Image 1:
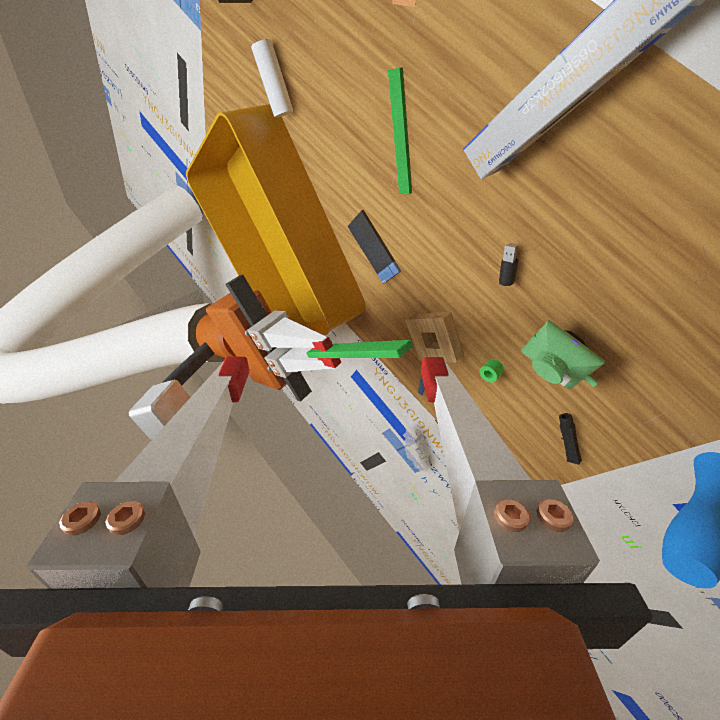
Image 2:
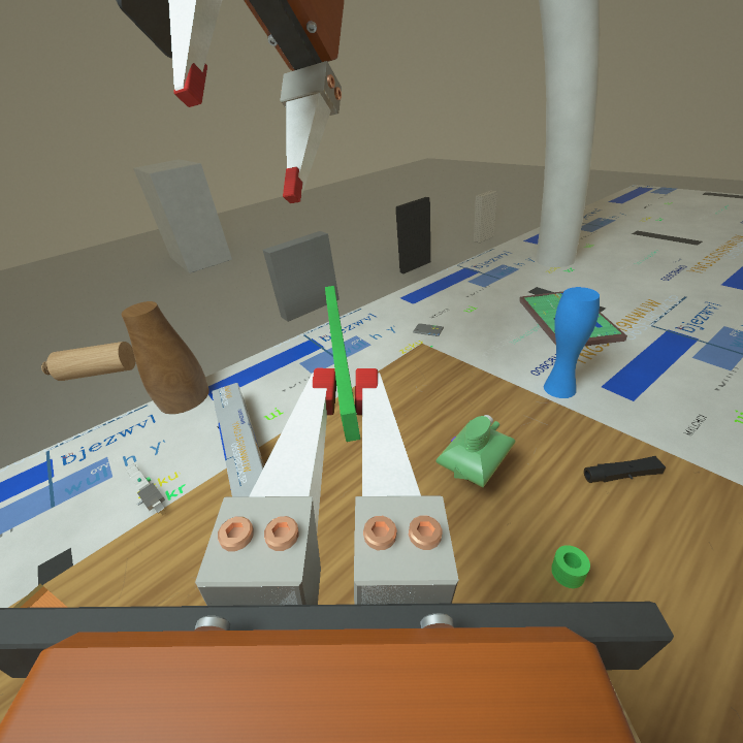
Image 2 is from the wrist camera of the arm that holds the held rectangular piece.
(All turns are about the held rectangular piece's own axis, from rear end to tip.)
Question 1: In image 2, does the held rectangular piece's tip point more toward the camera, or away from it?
Away

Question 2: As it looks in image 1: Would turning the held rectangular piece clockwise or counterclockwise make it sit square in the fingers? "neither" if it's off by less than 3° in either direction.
Counterclockwise

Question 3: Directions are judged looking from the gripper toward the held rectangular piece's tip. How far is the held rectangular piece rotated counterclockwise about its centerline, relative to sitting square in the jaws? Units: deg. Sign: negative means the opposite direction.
7

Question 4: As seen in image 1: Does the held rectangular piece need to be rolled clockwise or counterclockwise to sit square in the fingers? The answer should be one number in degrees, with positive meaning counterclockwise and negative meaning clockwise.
7

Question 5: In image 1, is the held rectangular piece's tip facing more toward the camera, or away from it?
Toward
